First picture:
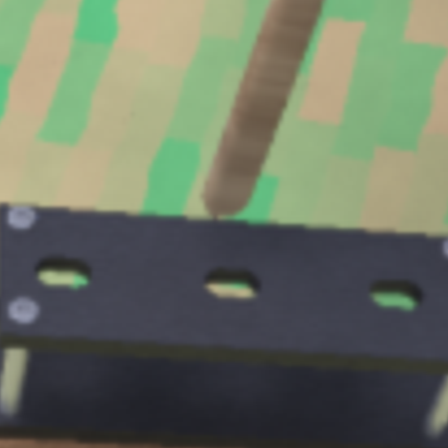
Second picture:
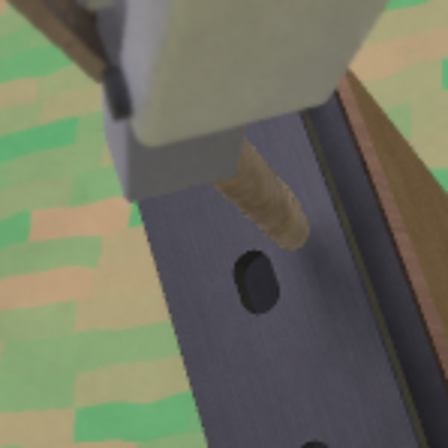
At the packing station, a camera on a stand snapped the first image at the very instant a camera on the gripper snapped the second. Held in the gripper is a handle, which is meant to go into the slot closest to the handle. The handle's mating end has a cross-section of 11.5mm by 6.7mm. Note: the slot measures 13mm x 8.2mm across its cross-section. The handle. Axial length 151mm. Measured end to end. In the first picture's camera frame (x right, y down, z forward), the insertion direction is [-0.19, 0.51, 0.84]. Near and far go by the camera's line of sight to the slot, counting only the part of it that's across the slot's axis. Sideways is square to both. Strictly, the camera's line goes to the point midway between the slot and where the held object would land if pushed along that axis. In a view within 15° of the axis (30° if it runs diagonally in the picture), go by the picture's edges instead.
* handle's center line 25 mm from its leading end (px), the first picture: (251, 126)
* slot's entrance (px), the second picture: (256, 282)
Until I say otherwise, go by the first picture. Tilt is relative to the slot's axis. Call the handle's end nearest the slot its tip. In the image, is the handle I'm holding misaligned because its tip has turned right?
No
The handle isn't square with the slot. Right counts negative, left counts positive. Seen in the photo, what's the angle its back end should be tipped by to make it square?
4.2°
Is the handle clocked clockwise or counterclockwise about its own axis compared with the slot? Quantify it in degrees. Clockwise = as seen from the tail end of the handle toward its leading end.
2.4 deg counterclockwise
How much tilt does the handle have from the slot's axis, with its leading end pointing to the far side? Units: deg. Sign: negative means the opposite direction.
-11.2
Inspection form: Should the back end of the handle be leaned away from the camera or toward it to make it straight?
The back end should be leaned 11.2° toward the camera.
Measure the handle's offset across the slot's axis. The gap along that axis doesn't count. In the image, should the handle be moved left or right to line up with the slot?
Right
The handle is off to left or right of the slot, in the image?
Left
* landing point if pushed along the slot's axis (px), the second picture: (309, 236)
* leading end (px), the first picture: (220, 212)
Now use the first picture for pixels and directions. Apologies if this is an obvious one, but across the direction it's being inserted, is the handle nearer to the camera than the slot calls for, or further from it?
further
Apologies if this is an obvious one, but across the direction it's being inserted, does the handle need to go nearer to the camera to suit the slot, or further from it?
nearer
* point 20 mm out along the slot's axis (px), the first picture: (248, 225)
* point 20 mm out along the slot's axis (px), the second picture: (210, 259)
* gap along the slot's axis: 9 mm
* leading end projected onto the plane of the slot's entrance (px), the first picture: (213, 238)
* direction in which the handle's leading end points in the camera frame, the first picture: [-0.29, 0.64, 0.71]
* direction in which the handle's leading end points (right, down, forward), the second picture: [0.34, 0.31, 0.89]
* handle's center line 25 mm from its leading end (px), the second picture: (261, 194)
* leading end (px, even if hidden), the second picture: (290, 224)
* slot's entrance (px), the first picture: (232, 282)
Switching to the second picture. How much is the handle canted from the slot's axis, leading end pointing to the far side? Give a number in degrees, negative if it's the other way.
11.5
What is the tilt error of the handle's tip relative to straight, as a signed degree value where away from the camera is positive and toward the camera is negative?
+11.5°
